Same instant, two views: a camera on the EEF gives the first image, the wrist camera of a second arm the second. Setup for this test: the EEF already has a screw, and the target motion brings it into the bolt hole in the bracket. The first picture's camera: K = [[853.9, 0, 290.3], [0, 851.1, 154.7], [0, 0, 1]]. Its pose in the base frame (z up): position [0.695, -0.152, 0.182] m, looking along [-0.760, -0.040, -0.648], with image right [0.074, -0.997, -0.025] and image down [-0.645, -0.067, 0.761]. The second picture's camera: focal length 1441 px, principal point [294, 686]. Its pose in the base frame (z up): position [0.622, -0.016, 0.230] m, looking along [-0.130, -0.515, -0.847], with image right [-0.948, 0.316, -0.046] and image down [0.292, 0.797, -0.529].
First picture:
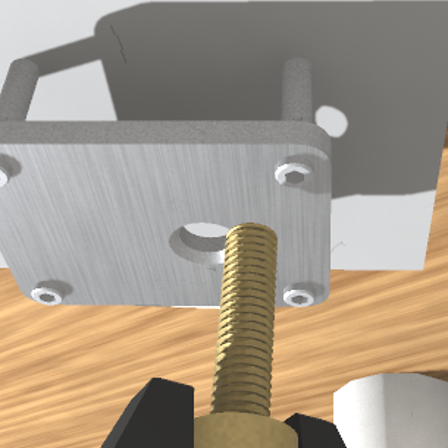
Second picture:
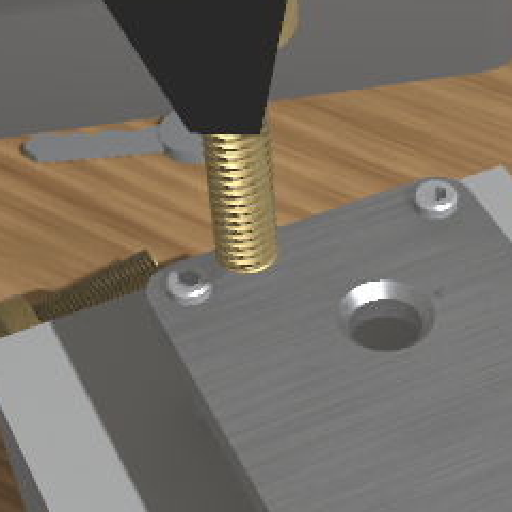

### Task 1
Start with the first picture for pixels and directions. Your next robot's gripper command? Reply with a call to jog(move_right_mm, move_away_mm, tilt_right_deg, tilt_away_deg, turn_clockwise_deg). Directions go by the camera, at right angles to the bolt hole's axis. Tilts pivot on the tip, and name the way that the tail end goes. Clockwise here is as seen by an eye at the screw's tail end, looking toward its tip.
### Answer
jog(-7.2, 15.5, 0, 0, 0)
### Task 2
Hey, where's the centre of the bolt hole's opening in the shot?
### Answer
[205, 244]
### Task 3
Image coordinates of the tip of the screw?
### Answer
[252, 236]
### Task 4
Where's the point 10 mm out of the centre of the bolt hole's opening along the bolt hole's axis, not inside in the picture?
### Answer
[200, 295]
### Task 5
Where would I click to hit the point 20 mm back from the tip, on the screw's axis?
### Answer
[243, 357]
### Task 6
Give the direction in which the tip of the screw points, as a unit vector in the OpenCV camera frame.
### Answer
[0.03, -0.76, 0.65]
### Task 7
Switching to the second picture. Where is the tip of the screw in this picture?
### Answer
[247, 254]
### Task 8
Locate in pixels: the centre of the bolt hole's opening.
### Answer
[385, 315]
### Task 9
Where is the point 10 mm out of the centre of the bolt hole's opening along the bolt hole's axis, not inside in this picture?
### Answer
[386, 253]
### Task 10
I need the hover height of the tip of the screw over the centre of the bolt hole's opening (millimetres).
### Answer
8
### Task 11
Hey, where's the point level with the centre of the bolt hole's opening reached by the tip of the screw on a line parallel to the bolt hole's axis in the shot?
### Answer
[252, 306]
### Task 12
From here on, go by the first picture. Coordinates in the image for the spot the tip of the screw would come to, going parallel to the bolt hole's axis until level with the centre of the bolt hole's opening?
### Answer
[254, 192]
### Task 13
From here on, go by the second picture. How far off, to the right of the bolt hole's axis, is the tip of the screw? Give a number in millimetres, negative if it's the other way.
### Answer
-17
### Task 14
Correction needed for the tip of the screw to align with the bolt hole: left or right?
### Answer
Right
